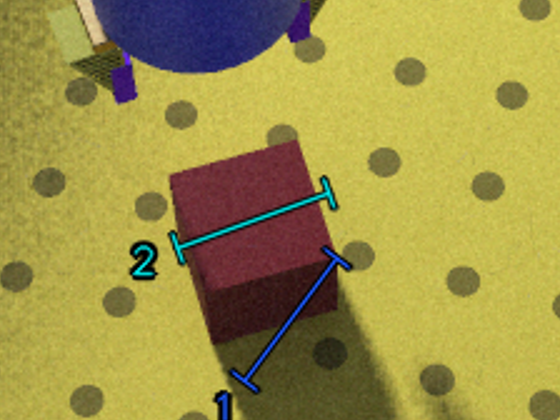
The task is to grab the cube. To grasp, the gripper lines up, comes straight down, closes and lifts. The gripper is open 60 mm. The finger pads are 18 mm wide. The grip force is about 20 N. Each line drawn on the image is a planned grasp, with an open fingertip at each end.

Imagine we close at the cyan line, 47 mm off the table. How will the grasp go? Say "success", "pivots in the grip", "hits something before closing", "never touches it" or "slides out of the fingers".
success
